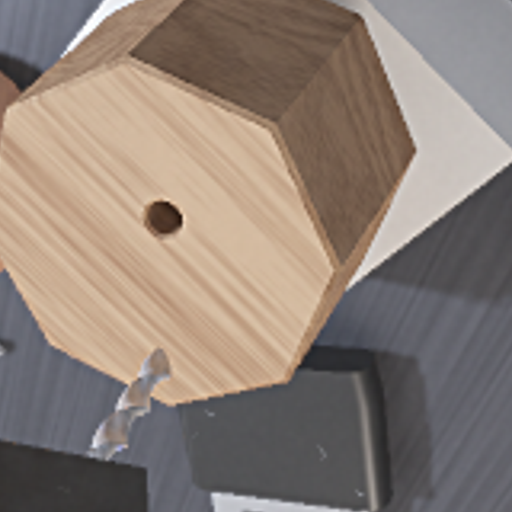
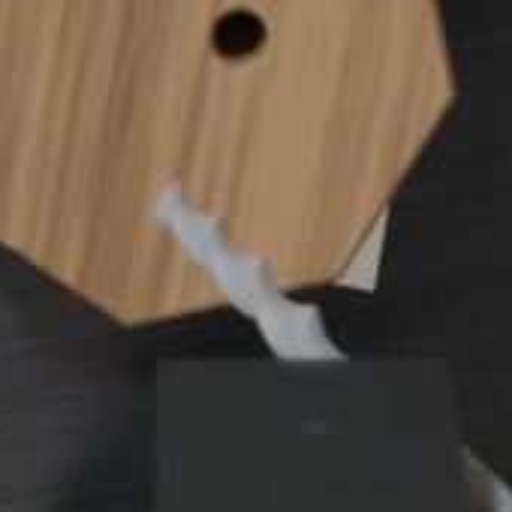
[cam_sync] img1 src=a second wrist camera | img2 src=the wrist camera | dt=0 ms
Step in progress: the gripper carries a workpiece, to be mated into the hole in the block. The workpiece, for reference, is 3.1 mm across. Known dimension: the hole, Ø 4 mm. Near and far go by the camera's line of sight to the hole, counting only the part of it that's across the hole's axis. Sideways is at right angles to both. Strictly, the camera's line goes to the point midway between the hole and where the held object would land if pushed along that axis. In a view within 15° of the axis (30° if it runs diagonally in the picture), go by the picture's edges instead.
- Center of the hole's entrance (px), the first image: (163, 219)
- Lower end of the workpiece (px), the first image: (162, 361)
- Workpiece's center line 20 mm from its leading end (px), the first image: (104, 450)
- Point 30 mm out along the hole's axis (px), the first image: (24, 387)
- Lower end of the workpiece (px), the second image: (170, 200)
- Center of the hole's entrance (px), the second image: (241, 38)
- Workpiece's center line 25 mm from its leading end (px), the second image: (313, 346)
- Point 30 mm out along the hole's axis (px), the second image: (273, 131)
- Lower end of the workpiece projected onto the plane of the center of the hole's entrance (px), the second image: (168, 157)
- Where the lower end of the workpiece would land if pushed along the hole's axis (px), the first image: (207, 301)
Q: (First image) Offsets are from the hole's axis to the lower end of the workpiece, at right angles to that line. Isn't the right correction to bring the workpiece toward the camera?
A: Yes
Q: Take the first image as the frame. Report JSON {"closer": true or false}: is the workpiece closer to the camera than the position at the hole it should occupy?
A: {"closer": false}
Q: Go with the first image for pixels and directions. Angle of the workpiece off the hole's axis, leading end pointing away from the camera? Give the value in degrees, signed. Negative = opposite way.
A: +16
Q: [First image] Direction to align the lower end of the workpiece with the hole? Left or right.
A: Left
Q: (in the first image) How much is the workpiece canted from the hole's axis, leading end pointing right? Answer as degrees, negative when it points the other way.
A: -1
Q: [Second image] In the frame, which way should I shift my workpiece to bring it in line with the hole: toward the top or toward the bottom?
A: top
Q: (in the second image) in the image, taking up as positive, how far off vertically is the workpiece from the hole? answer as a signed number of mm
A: -8.4 mm
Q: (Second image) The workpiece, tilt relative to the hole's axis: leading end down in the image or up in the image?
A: Up
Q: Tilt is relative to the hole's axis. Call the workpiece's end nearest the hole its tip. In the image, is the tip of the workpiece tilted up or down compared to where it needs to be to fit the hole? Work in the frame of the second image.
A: up
